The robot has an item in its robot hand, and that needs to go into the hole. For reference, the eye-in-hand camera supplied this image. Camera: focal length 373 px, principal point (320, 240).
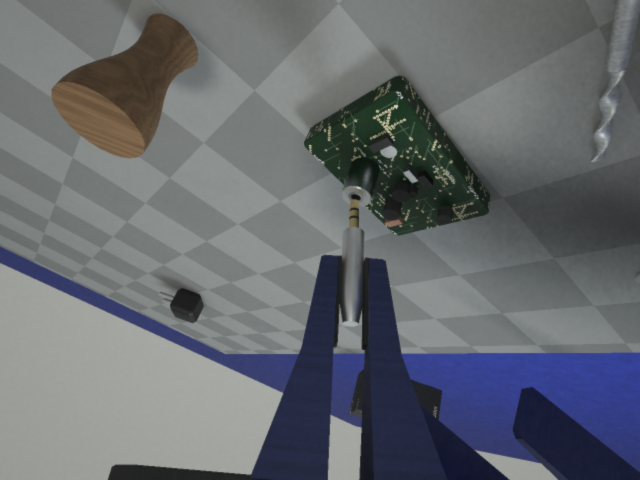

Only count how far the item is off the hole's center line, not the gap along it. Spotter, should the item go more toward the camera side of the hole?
Yes
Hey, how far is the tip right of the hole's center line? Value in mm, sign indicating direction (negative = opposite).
0
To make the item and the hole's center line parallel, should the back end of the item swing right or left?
left
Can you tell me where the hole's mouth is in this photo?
(355, 197)
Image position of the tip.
(354, 201)
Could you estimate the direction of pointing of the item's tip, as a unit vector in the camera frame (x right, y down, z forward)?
[0.07, -0.85, 0.52]
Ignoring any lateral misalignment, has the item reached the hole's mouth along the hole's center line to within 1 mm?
yes
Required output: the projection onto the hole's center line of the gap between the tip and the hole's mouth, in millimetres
1 mm
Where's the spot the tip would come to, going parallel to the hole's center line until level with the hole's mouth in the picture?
(355, 199)
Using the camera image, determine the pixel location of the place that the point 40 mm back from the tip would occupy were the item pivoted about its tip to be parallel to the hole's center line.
(323, 297)
